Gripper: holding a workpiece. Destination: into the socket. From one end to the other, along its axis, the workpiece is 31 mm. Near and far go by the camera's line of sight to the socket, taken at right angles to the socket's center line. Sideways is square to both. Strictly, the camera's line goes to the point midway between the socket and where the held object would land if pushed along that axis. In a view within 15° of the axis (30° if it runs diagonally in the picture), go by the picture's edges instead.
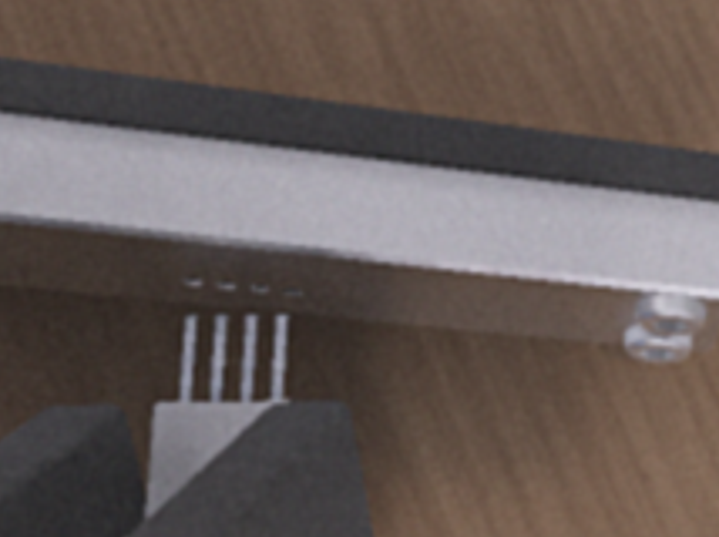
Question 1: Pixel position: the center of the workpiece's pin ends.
[238, 316]
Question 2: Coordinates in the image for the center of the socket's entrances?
[242, 286]
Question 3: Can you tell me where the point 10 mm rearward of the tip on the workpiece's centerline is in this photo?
[230, 433]
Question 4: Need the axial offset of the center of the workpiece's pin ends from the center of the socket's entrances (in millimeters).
2.7 mm
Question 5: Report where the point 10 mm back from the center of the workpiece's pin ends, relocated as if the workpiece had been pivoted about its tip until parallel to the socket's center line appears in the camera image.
[225, 430]
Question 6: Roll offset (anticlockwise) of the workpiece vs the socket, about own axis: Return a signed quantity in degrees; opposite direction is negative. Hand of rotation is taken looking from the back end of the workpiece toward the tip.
19
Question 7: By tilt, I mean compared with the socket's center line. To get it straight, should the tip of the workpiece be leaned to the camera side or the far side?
Lean it 5° to the far side.
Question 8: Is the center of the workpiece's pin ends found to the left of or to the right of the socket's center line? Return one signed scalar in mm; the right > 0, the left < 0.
0.0
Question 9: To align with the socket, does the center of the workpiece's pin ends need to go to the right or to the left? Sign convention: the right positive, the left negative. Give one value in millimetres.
0.0
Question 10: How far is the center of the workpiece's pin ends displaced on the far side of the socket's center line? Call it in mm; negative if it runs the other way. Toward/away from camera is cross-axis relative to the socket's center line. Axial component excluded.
0.0
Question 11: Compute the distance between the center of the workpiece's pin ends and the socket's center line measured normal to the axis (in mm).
0.0 mm
